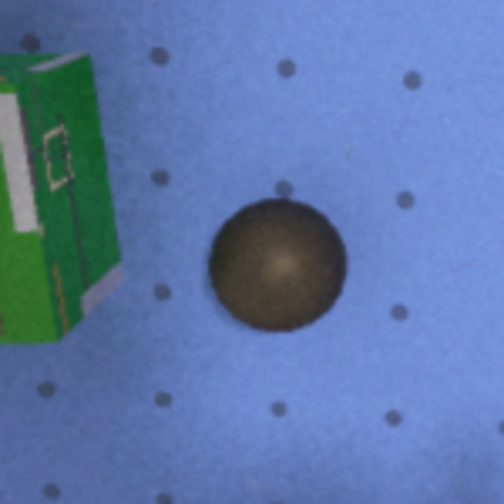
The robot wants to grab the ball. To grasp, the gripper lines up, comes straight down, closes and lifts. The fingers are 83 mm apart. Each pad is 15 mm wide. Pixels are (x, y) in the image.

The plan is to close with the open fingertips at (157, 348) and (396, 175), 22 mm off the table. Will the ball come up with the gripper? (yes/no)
yes
